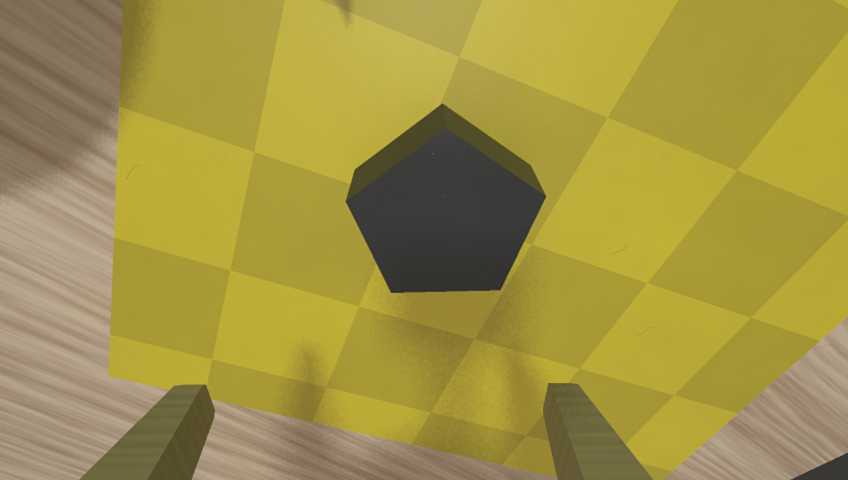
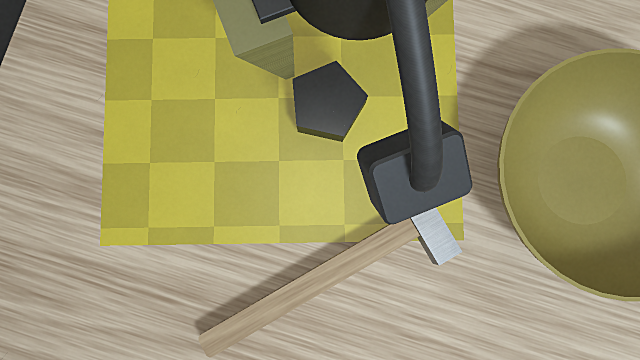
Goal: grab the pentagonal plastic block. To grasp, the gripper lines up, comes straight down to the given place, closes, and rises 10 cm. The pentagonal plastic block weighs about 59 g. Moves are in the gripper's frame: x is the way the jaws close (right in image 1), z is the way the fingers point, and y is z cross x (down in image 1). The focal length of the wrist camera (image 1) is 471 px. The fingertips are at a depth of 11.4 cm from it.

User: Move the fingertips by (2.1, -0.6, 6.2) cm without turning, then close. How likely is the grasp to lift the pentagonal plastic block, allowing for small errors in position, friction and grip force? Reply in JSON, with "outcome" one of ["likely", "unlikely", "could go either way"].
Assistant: {"outcome": "likely"}

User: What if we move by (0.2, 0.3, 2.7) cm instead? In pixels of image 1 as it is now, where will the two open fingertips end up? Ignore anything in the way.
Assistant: (254, 329) and (529, 328)
